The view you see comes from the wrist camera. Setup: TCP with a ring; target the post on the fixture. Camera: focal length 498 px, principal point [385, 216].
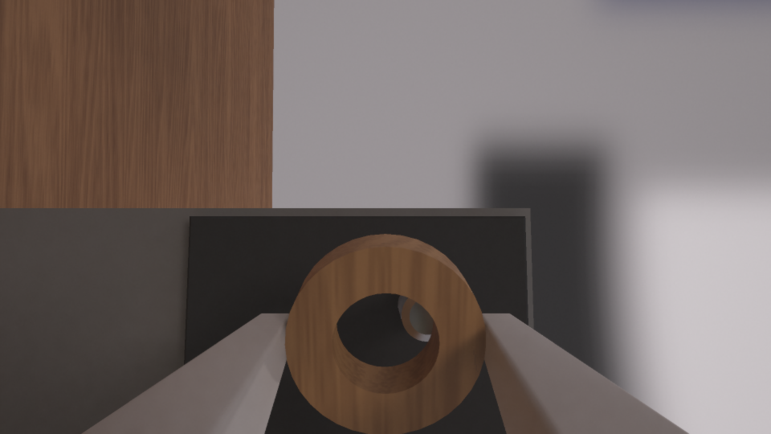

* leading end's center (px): [384, 322]
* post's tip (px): [427, 316]
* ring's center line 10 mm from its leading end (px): [385, 344]
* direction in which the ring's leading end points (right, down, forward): [-0.02, -0.19, 0.98]
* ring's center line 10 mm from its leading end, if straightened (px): [384, 328]
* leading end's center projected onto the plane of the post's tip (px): [385, 319]
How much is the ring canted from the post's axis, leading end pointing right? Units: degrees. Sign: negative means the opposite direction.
-1
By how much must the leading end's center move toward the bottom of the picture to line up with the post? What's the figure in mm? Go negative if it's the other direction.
-0.6
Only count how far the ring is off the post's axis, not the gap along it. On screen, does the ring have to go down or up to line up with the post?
Up
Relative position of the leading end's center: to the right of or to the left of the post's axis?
left
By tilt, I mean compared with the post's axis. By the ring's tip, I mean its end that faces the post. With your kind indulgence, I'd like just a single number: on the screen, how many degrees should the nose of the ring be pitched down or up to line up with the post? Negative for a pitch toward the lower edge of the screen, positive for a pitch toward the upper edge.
-17°
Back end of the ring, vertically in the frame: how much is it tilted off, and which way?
17°, down
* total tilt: 17 degrees
